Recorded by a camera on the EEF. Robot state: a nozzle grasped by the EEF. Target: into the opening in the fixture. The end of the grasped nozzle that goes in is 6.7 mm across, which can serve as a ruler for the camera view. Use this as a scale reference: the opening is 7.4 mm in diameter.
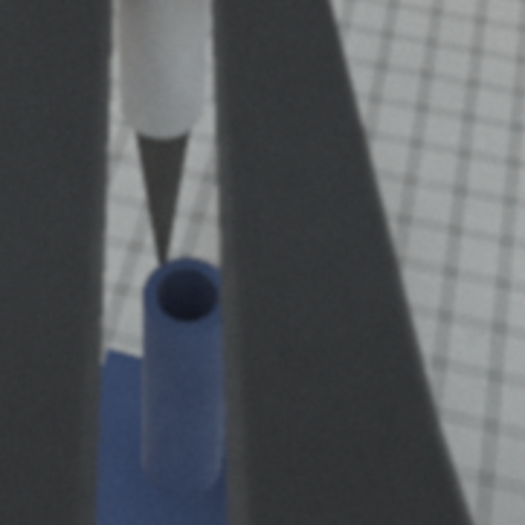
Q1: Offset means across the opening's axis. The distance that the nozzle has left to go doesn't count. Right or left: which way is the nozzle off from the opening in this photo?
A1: It's off to the left.

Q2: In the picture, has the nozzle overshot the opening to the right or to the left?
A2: It has overshot to the left.

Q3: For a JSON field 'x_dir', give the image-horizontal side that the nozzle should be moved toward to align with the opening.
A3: right

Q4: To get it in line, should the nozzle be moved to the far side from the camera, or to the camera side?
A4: To the camera side, 3.3 mm.

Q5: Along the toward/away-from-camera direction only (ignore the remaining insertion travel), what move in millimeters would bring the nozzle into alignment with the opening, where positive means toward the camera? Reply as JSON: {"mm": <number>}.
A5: {"mm": 3.3}
